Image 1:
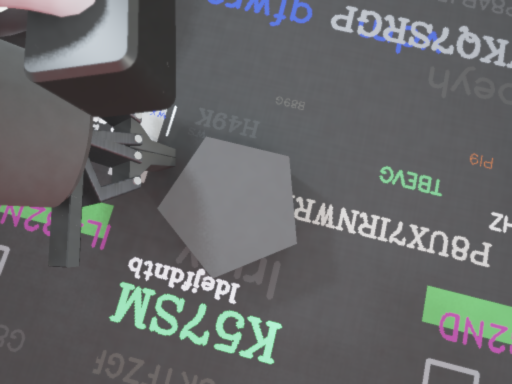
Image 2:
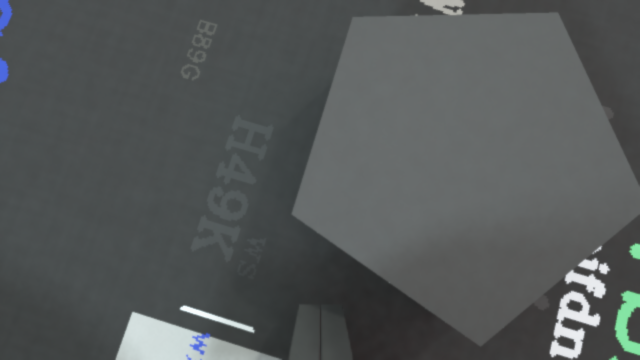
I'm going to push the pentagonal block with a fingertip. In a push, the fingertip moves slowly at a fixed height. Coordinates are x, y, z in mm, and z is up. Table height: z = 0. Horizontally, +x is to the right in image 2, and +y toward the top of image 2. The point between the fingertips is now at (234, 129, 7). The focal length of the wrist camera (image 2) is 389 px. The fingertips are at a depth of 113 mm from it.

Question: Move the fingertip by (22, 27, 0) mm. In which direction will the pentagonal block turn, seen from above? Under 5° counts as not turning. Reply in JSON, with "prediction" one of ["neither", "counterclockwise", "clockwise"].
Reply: {"prediction": "neither"}
